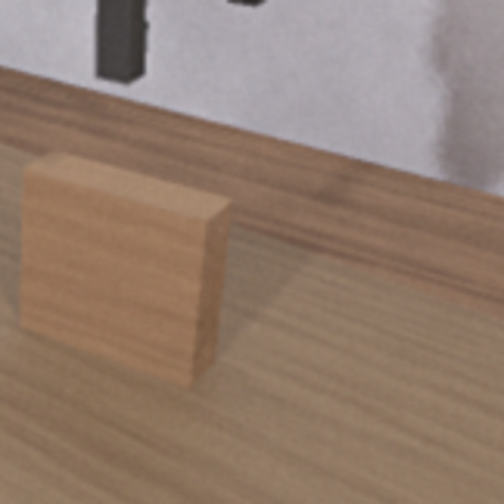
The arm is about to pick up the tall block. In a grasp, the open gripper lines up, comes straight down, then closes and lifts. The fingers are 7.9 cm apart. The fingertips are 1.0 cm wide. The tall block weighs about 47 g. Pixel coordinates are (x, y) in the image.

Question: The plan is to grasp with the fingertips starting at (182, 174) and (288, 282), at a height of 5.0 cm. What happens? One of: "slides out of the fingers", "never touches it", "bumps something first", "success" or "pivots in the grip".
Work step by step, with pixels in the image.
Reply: Way in: clear.
The fingers overlap it by 1.1 cm from their tips.
They meet a corner or a slope.
That's too steep for friction to hold.
Answer: slides out of the fingers
